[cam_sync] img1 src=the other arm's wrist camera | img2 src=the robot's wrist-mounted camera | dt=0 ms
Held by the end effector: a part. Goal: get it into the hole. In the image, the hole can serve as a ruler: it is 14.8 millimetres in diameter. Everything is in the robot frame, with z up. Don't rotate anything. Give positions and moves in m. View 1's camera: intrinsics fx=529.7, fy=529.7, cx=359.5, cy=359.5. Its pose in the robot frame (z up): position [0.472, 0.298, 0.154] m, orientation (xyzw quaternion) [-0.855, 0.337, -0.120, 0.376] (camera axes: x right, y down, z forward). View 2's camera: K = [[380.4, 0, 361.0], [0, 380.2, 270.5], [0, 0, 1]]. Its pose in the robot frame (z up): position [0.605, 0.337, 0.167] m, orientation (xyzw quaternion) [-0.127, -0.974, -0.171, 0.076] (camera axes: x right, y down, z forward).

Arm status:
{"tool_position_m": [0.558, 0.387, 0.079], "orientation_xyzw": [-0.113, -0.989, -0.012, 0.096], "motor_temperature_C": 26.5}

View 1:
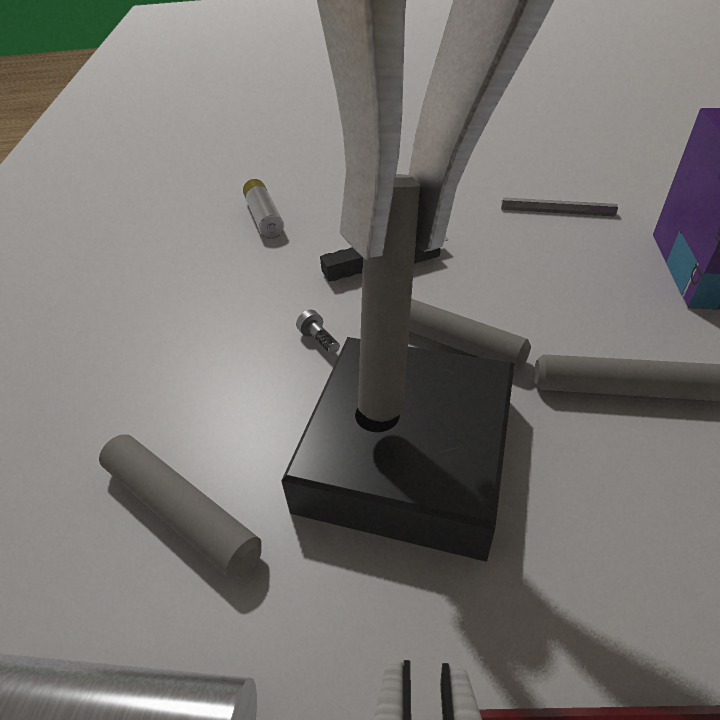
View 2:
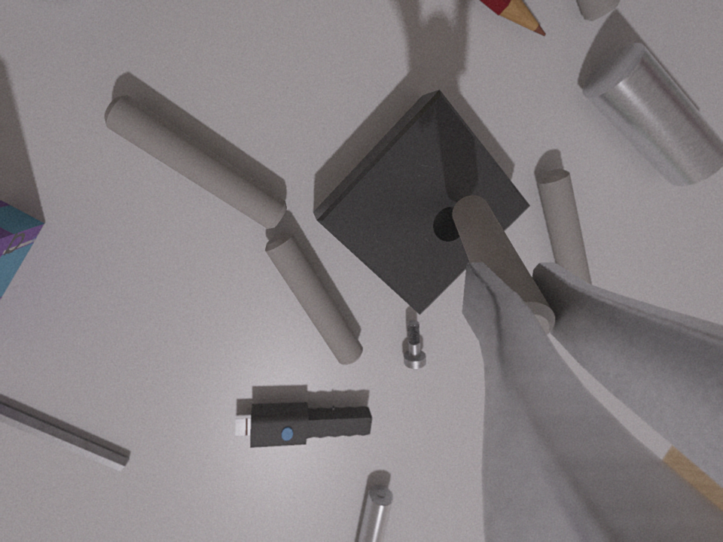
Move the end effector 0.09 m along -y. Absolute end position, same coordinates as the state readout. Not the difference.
[0.558, 0.297, 0.079]
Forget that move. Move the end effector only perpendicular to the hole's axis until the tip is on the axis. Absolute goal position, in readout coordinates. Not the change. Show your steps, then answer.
Now at [0.558, 0.387, 0.079]
Move by [0.005, 0.007, 0.000]
x: 0.558 + 0.005 = 0.563
y: 0.387 + 0.007 = 0.394
z: 0.079 + 0.000 = 0.079
Final answer: [0.563, 0.394, 0.079]
